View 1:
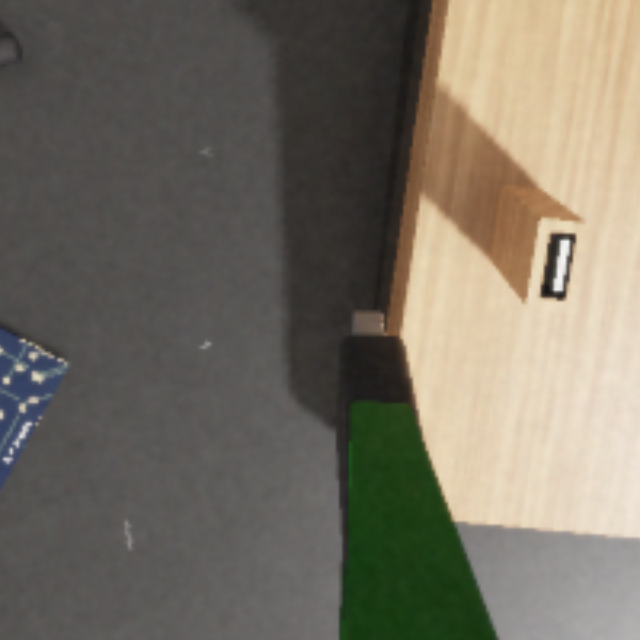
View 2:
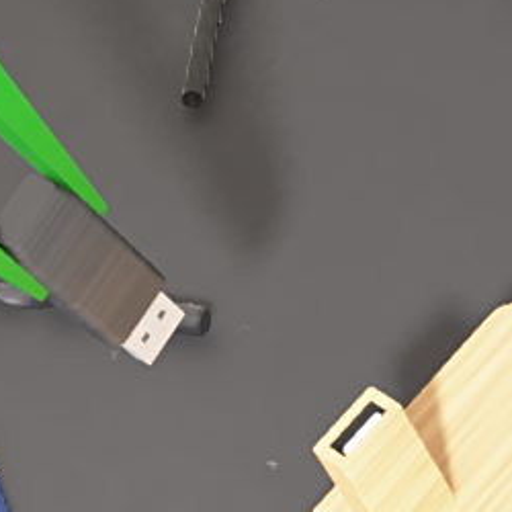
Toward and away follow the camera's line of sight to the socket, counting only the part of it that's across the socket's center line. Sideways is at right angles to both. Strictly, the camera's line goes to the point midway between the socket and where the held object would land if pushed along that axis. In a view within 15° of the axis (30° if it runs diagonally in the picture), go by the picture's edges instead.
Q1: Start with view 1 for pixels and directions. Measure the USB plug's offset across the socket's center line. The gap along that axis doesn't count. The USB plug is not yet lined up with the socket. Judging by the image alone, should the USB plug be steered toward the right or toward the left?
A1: Toward the right
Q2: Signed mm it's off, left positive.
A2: 34.7 mm
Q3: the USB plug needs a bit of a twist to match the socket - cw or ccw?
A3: cw
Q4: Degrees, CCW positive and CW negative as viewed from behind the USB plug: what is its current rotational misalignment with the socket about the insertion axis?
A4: 5°
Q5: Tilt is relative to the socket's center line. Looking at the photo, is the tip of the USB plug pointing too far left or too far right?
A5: It's pointing too far right.
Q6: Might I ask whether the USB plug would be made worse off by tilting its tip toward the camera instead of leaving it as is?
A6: Yes
